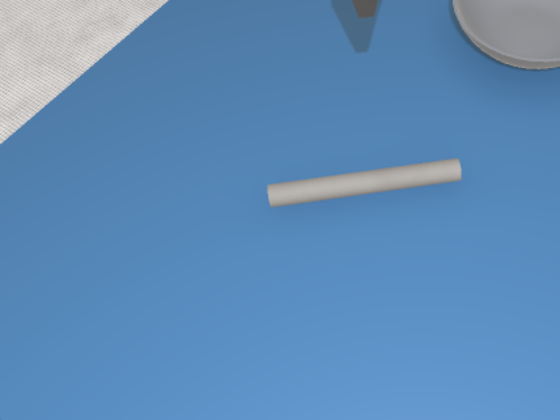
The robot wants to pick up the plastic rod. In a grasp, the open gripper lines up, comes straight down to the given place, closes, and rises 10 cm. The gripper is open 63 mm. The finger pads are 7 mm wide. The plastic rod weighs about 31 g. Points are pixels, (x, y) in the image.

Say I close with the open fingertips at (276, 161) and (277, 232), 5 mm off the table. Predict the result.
It's held firmly, and lifts cleanly.
